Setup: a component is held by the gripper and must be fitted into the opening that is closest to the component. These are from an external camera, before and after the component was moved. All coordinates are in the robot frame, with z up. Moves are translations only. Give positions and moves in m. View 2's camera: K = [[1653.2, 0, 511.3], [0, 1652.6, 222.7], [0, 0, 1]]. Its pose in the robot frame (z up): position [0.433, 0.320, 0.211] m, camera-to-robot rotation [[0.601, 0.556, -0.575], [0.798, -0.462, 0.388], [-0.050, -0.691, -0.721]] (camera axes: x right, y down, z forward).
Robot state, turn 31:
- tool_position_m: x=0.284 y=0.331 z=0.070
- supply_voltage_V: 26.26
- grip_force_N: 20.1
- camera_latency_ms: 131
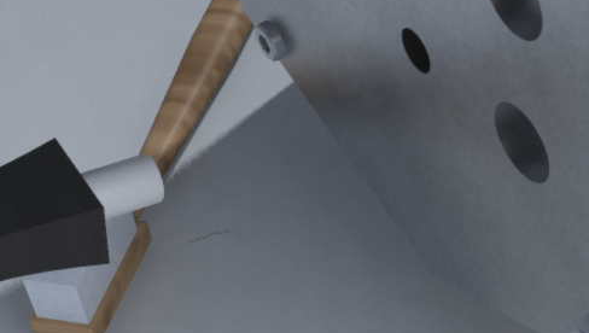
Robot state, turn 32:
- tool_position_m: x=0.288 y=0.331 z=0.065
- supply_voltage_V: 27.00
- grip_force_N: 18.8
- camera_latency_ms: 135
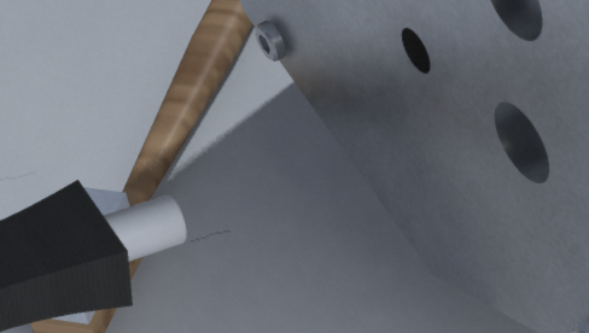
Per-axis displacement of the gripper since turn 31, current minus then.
x=0.004 y=0.000 z=-0.005
